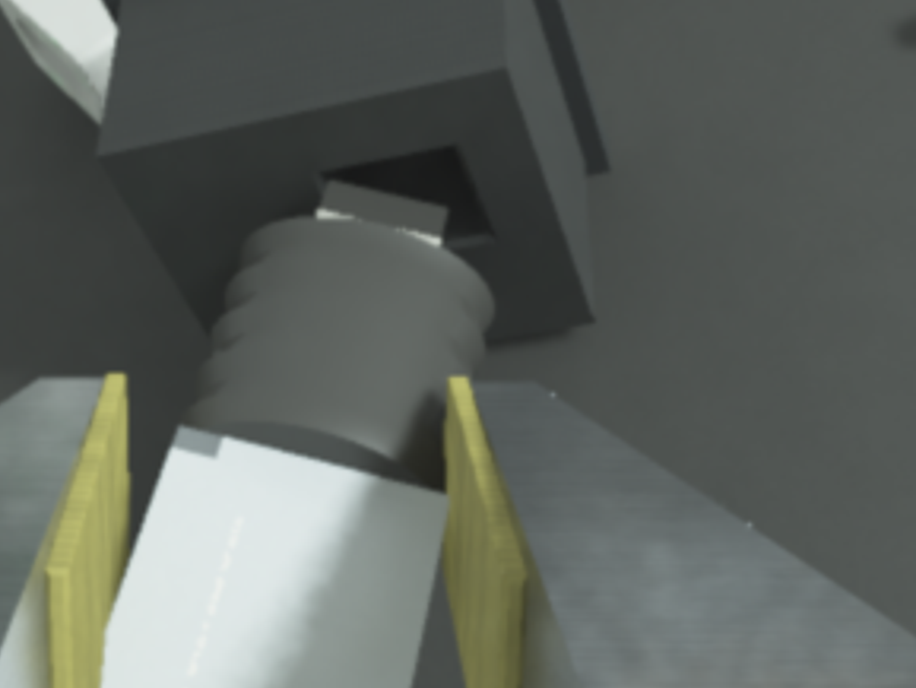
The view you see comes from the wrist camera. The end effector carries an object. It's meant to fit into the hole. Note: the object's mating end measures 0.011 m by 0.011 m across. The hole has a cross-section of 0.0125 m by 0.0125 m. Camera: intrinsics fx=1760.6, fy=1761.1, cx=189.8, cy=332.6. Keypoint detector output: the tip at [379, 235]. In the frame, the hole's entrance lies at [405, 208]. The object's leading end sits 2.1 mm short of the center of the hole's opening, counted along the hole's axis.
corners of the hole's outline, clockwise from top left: [319, 176], [454, 149], [489, 238], [360, 261]
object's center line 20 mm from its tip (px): [335, 392]
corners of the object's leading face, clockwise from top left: [332, 180], [445, 207], [424, 287], [317, 261]
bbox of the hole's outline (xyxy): [319, 149, 489, 261]
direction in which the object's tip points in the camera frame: [0.26, -0.70, 0.66]
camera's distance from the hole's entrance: 16.4 cm
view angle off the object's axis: 44°
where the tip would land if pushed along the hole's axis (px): [379, 218]
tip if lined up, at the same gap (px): [405, 225]

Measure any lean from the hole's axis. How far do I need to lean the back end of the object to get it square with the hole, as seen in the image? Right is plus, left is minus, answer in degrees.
10°

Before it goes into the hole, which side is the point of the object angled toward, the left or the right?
It's angled toward the right.

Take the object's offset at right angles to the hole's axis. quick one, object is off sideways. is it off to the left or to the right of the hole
to the left

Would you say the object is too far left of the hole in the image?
Yes

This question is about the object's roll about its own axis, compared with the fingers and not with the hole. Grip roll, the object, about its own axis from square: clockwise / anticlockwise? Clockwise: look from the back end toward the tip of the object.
clockwise

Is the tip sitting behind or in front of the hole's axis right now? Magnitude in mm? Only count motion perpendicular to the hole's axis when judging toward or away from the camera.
1.5 mm behind

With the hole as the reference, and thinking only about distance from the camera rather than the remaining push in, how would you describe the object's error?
Further from the camera than the target

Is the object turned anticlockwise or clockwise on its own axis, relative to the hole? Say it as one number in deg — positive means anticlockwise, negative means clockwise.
-25

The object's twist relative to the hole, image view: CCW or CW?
CW

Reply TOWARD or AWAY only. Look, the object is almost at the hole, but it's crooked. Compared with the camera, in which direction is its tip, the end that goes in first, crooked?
AWAY

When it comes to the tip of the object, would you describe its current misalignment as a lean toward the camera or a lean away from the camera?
Away
